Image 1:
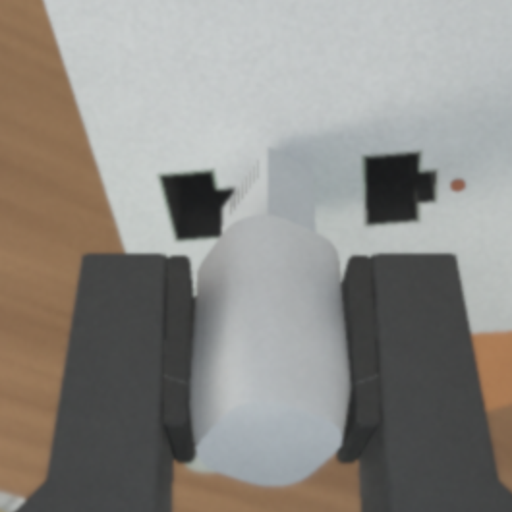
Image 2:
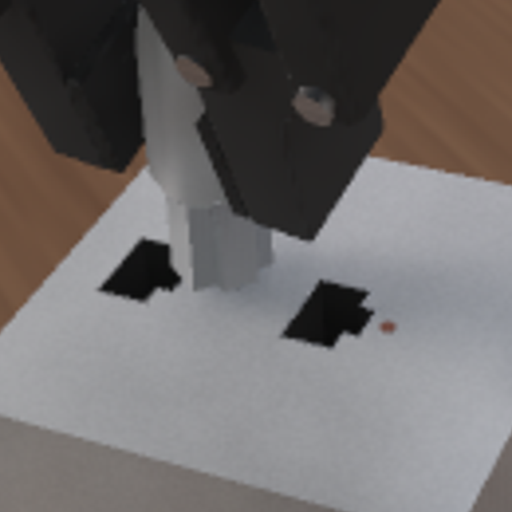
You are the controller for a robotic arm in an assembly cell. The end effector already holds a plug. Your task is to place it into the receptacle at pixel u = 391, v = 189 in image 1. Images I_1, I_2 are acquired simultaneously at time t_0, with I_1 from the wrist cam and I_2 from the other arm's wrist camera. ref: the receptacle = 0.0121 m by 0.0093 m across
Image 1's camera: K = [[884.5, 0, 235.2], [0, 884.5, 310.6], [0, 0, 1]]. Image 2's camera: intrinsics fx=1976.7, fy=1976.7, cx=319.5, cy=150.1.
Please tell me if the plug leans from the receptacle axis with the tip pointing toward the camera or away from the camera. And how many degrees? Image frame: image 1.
2.2 degrees away
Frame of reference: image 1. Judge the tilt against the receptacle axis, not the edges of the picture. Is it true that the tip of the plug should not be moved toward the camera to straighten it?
No
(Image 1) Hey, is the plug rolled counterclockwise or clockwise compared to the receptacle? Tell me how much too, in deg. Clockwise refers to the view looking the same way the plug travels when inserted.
36.7 degrees clockwise
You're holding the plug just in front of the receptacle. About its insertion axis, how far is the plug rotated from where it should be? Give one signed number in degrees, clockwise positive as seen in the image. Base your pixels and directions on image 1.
+36.7°
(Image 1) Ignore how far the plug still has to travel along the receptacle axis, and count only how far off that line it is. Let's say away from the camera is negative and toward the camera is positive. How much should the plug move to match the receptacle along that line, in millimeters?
-3 mm
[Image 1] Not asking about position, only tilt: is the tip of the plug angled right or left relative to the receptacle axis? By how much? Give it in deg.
0.5 degrees left
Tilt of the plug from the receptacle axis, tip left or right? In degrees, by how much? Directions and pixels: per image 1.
0.5 degrees left
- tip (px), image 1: [266, 186]
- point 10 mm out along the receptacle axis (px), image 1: [399, 243]
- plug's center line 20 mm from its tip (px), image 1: [267, 296]
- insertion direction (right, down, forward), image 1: [0.02, -0.76, 0.65]
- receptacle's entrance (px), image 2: [326, 313]
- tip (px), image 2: [222, 266]
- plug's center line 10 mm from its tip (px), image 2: [218, 204]
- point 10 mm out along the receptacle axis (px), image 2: [321, 251]
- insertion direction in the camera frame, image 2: [0.06, 0.82, 0.57]
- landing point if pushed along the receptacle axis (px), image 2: [223, 272]
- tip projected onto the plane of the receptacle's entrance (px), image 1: [266, 182]
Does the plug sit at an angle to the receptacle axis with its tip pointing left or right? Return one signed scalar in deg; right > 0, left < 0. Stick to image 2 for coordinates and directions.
-1.5
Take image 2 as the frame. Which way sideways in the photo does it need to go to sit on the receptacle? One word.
right
